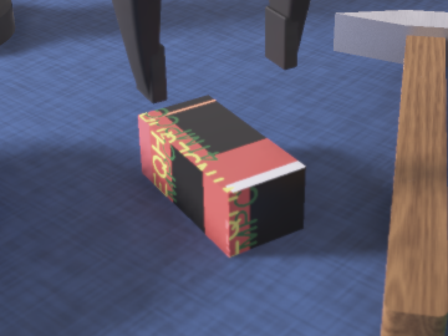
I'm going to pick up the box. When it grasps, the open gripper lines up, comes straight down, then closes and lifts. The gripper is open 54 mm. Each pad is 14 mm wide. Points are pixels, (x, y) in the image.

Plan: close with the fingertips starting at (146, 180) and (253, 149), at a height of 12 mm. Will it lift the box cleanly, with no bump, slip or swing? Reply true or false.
true
